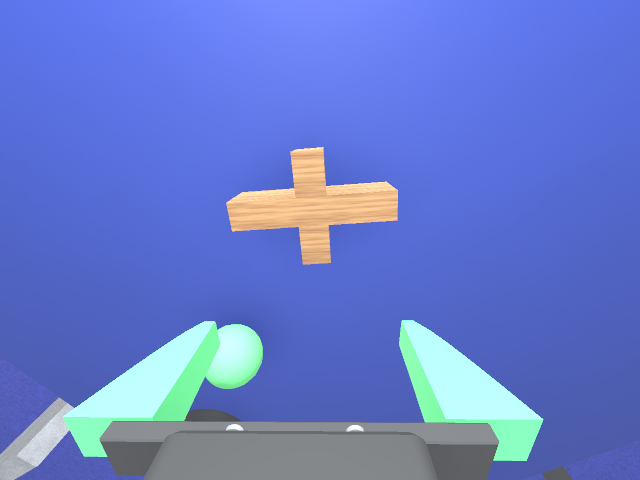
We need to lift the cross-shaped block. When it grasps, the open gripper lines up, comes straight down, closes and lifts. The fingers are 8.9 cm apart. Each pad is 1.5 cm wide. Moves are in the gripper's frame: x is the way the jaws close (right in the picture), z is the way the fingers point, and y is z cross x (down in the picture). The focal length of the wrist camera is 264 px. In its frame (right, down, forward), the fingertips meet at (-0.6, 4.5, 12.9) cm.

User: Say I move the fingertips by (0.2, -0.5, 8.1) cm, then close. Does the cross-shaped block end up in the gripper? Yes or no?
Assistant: Yes

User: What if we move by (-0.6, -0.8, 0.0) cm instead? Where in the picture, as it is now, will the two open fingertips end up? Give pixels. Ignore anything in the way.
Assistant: (203, 320) and (389, 319)

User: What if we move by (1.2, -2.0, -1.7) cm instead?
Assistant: (223, 322) and (446, 321)

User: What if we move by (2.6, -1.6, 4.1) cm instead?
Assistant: (280, 265) and (427, 264)

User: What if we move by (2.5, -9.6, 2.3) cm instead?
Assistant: (258, 119) and (463, 114)
